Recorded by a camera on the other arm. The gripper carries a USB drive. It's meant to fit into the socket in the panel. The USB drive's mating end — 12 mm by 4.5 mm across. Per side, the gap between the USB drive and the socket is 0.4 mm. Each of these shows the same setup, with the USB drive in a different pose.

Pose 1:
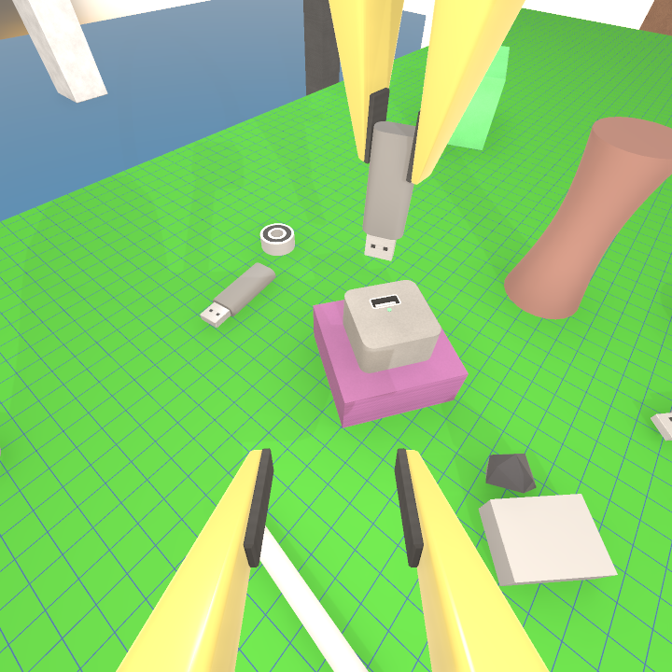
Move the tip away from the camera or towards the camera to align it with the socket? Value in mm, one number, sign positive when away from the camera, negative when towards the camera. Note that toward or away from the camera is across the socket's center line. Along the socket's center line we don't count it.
-8
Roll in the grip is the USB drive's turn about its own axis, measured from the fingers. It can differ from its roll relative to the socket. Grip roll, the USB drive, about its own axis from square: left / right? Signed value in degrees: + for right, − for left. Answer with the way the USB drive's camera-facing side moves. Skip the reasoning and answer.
+24
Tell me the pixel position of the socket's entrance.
(385, 301)

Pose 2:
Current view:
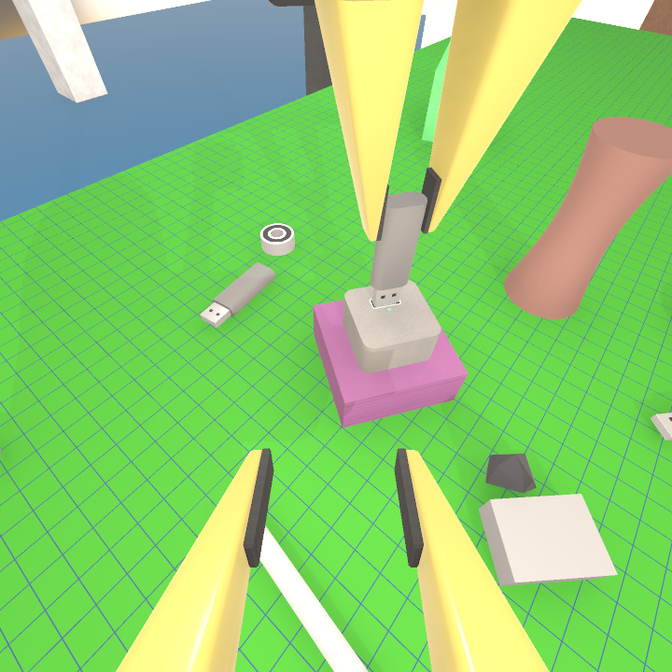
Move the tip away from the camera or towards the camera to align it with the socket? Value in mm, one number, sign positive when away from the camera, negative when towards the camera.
0
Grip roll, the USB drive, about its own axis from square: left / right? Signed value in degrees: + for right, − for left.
0
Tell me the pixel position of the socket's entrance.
(385, 301)

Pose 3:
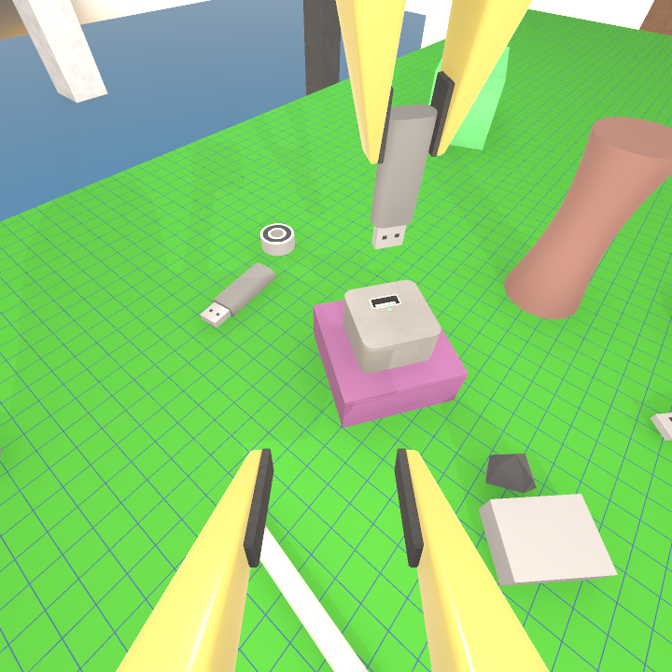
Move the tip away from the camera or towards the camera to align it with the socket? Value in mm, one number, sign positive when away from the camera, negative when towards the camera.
-7
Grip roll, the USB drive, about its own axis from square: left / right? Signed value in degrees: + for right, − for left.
0
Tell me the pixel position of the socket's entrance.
(385, 301)

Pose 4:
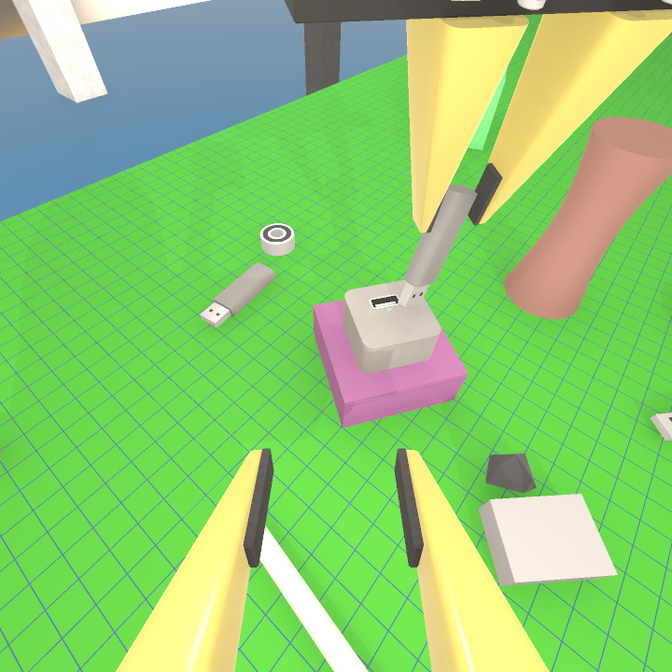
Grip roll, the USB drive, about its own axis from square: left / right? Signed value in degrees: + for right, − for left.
+24
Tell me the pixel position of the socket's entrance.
(385, 301)

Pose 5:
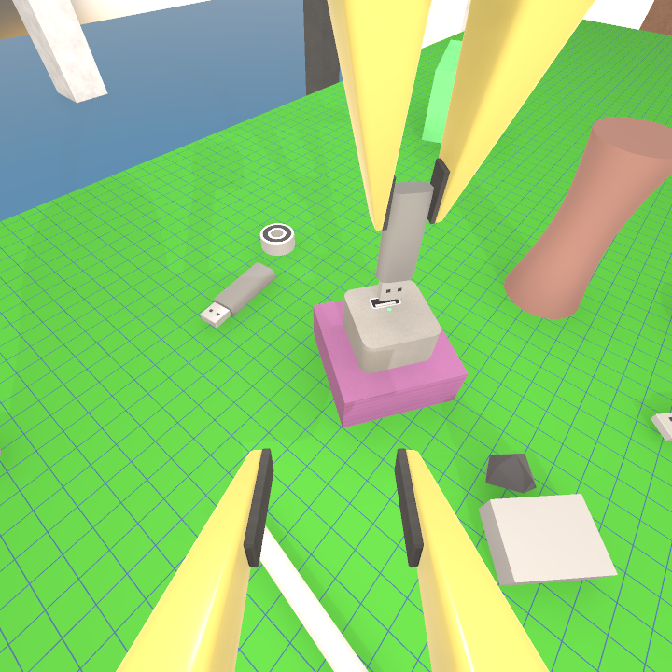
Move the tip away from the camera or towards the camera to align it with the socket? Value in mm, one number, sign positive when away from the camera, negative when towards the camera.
-2
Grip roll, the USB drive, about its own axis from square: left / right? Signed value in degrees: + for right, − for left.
0
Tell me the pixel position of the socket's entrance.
(385, 301)
